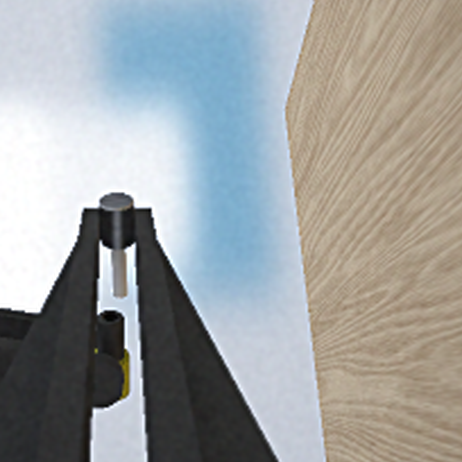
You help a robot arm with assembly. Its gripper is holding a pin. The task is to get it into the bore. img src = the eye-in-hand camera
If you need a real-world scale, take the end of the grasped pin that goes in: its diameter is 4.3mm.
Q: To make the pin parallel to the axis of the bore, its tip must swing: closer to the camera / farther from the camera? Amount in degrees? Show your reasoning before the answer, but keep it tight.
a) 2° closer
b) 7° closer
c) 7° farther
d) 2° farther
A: If it were straight, the pin would be seen about 60° from end-on
It's seen about 53° from end-on
Its rear end leans 60 - 53 = 7° closer to the camera, so its tip points farther from the camera
=> b
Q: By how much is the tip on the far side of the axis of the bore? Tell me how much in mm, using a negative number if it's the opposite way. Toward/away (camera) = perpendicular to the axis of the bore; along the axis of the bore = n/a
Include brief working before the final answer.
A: Tip at [120, 294], bore at [110, 316]
Gap along the axis ≈ 8.3 mm
Pushed straight in, it lands at [120, 320]
Its miss has a component of 3.8 px closer to the camera
Scale that way ≈ 1.87 px/mm
Offset = 3.8 / 1.87 = 2.0 mm
=> -2.0
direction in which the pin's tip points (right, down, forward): [0.05, 0.92, 0.40]
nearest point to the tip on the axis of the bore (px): [109, 291]
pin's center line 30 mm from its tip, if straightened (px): [118, 196]
